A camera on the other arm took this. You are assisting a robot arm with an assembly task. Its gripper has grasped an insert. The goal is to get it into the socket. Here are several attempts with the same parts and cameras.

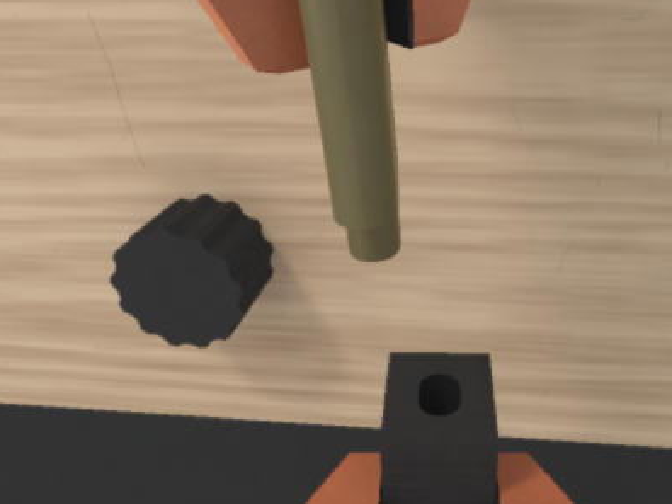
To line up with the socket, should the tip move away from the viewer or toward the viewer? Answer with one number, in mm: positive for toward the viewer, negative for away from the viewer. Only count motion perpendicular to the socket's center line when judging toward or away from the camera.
-5.2
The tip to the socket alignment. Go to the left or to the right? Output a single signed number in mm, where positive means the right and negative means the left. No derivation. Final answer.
9.8
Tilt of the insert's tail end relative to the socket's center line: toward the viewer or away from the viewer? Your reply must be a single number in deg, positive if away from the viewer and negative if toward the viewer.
0
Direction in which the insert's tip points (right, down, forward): [0.06, 0.85, 0.52]

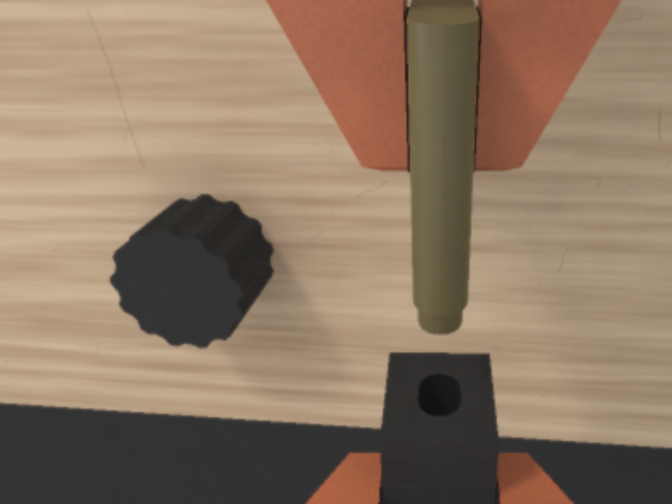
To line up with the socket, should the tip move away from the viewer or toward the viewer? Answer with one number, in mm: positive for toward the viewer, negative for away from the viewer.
0.0
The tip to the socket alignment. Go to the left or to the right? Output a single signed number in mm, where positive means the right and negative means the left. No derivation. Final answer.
0.0
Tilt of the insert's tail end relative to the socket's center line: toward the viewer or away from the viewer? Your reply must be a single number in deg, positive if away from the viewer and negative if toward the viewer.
0
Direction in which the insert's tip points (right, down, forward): [0.00, 0.86, 0.51]

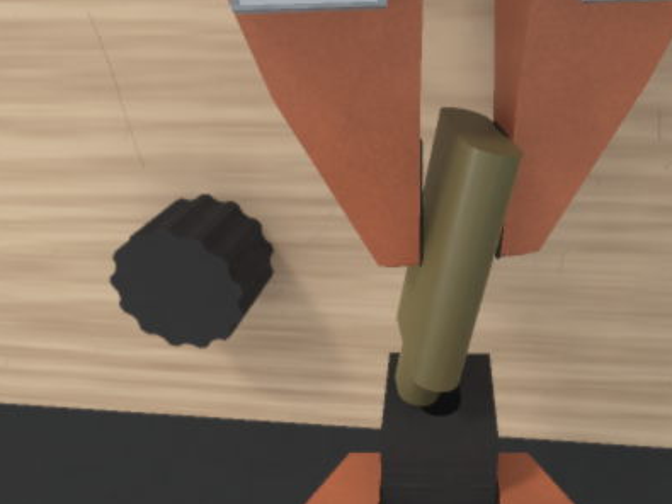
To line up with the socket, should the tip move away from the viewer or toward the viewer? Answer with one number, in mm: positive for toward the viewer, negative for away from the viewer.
0.8
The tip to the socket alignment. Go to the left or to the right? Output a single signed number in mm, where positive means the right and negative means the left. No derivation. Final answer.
4.3
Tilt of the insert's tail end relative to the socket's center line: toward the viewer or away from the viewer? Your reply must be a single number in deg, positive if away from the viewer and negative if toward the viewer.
5
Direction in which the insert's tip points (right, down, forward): [-0.20, 0.88, 0.42]
